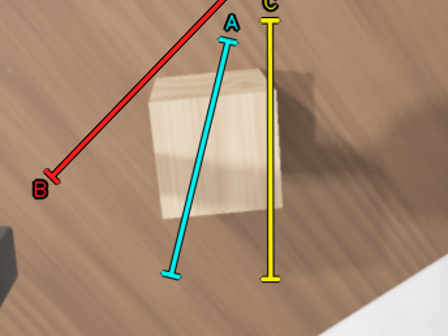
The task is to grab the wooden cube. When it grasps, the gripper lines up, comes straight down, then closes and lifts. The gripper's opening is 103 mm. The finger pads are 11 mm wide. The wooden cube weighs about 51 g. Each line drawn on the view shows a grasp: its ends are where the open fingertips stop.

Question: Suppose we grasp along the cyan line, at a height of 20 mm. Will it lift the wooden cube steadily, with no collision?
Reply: Yes
